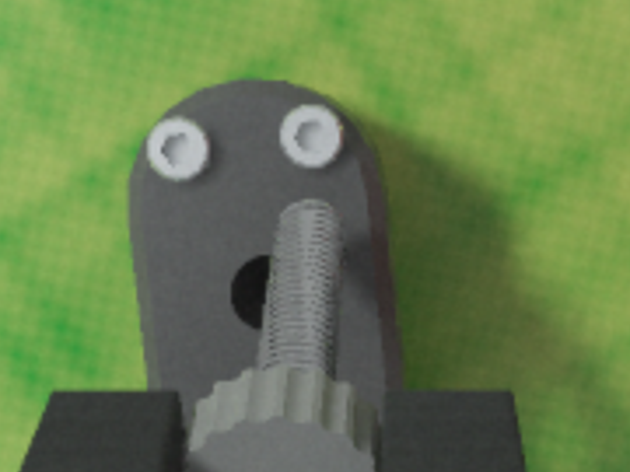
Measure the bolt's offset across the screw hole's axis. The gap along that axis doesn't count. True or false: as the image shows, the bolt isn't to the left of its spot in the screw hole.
True
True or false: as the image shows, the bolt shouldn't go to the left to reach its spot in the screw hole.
False
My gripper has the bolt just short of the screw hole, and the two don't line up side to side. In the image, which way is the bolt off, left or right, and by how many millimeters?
Right, 4 mm
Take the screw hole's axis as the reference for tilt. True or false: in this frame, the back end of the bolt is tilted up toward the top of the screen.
False
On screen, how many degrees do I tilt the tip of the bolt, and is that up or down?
31.9°, down
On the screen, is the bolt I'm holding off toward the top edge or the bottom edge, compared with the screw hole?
top
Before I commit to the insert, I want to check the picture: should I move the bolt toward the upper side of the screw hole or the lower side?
Move it toward the lower side in the picture.
